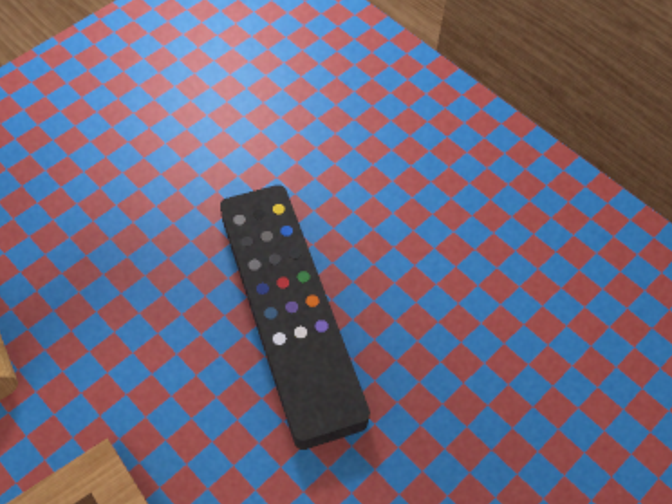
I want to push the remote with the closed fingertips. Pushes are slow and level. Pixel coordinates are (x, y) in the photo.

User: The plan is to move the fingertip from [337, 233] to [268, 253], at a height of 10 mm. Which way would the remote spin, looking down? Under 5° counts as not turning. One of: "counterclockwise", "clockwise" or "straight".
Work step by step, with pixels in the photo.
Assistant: In the photo, it goes mostly left.
The center of mass is at [289, 307].
The push's line passes above the center of mass.
Pushing left, above the center of mass, turns it counterclockwise.
Answer: counterclockwise
